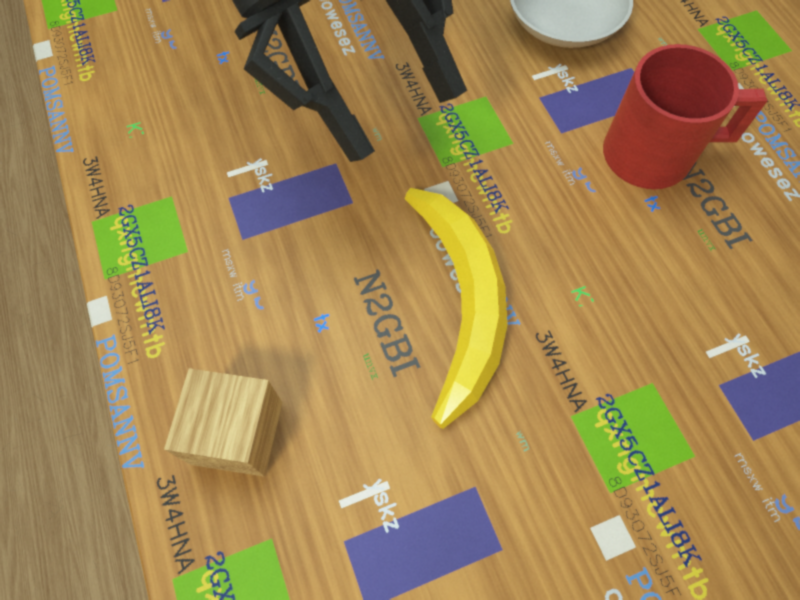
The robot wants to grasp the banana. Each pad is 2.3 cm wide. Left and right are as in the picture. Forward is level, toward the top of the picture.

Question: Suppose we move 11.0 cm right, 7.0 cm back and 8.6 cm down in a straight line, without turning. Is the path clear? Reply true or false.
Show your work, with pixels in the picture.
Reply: Path of the gripper's tip: (409, 126) to (558, 279)
Height above the table: 10.3 cm to 1.7 cm
After 12.1 cm, a finger hits the banana at (474, 279).
Answer: false
